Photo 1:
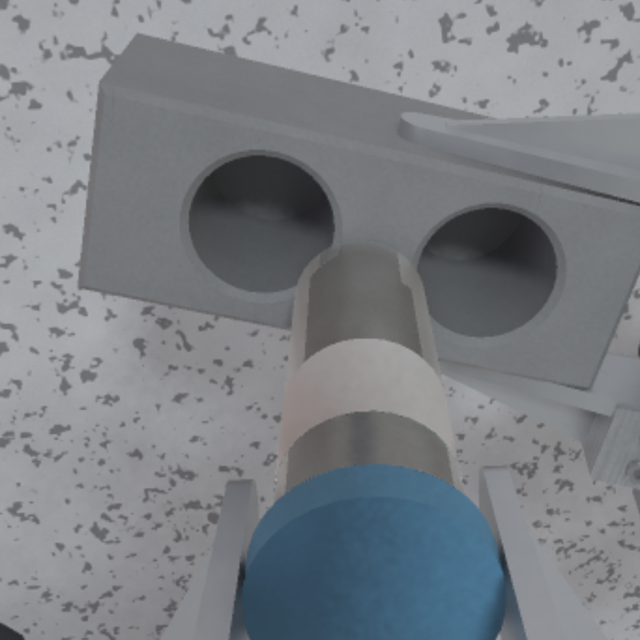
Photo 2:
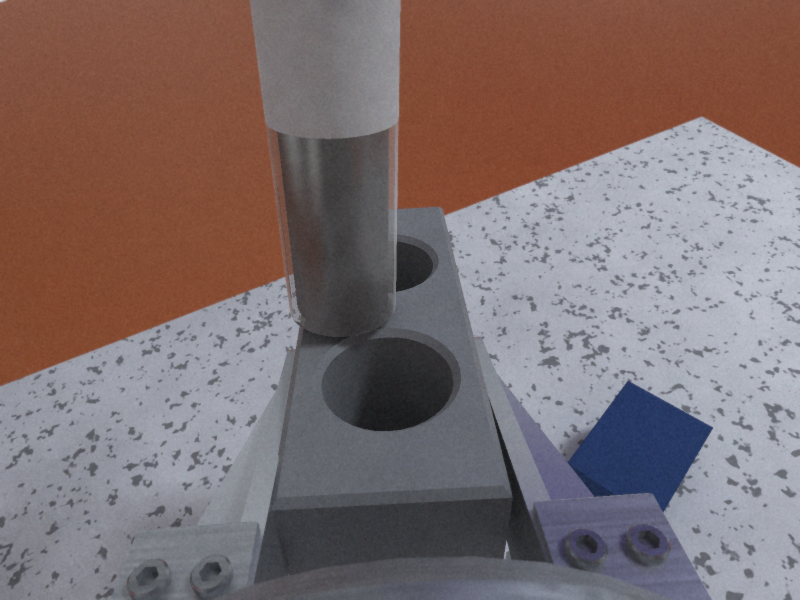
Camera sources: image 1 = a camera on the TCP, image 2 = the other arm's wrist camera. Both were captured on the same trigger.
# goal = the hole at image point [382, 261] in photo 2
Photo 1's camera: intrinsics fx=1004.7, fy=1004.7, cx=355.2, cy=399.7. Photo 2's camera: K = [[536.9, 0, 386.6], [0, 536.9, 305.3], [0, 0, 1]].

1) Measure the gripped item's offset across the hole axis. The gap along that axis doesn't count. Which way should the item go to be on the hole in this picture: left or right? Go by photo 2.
right
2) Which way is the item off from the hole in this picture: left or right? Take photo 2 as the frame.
left
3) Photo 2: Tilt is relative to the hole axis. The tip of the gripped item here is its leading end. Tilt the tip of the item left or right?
Right
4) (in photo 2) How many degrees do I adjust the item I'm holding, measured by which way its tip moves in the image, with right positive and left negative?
3°
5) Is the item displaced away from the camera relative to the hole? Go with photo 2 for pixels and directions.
No
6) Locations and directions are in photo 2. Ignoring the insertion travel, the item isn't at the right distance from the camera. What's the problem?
It's too close to the camera.
